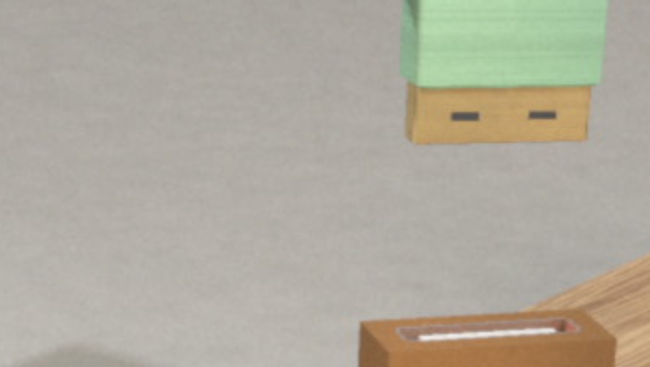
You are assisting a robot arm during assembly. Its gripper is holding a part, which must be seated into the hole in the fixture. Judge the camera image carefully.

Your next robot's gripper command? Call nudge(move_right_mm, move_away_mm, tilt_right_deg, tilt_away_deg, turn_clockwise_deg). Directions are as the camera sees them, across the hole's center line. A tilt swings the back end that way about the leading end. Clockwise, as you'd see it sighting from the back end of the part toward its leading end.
nudge(0.9, 0.9, 0, 0, -1)
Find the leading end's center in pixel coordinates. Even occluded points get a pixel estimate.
[496, 138]
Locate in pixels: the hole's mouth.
[488, 329]
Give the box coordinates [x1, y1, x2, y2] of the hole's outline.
[395, 318, 580, 341]
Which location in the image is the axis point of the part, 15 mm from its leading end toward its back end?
[501, 60]
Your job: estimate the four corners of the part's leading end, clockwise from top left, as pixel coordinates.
[402, 136], [575, 132], [588, 141], [413, 145]
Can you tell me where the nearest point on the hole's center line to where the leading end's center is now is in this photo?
[501, 137]
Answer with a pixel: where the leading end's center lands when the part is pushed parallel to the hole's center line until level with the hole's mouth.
[483, 331]
